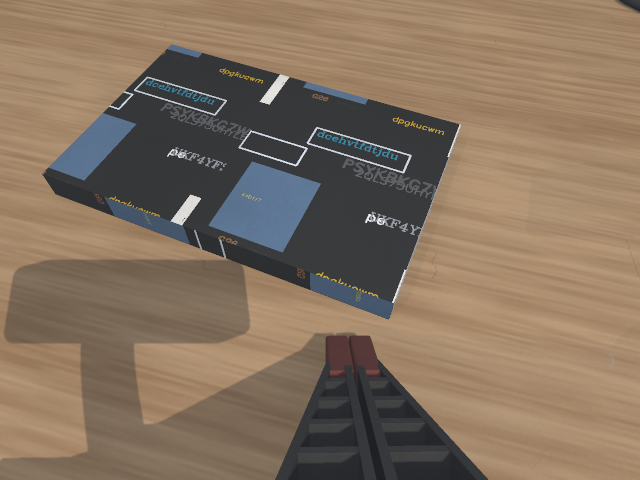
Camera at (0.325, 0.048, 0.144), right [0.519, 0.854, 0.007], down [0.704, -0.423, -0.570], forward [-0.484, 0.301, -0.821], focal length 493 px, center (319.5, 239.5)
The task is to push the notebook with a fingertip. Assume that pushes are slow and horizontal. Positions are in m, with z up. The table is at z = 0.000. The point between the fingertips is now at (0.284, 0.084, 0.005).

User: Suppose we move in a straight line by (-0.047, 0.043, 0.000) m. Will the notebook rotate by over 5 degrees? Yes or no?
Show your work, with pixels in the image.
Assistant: The push goes from (347, 357) to (377, 194).
In the image, it goes mostly up.
The center of mass is at (261, 158).
The push's line passes right of the center of mass.
Pushing up, right of the center of mass, turns it counterclockwise.
Answer: Yes

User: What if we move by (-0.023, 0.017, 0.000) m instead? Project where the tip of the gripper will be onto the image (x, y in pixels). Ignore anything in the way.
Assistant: (353, 275)
